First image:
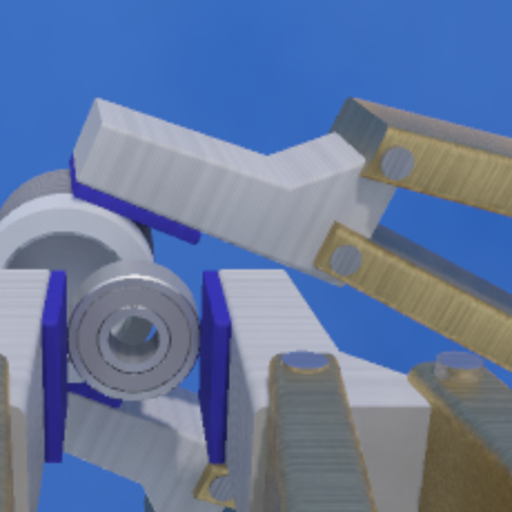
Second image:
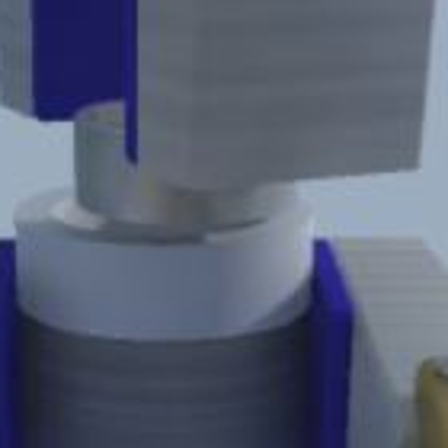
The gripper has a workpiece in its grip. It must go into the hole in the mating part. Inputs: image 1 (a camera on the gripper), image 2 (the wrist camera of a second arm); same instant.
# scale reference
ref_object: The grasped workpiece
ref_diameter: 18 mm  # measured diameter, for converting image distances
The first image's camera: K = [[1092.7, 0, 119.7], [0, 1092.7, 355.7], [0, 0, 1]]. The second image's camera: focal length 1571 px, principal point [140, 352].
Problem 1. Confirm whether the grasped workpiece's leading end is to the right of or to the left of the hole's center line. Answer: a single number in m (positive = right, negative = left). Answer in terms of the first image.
0.0096
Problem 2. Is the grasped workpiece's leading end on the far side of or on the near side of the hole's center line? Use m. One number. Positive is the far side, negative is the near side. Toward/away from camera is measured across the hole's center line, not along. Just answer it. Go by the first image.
0.0018
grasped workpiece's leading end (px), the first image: [133, 321]
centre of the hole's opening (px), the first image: [65, 298]
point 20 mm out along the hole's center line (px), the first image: [57, 352]
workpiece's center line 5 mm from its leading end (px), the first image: [133, 335]
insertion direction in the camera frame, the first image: [0.00, -0.38, 0.92]
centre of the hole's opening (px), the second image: [163, 209]
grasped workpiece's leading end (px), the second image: [185, 199]
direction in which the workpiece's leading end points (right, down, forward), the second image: [0.00, 0.95, 0.31]
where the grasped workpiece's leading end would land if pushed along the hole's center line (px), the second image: [185, 235]
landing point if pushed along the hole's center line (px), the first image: [133, 314]
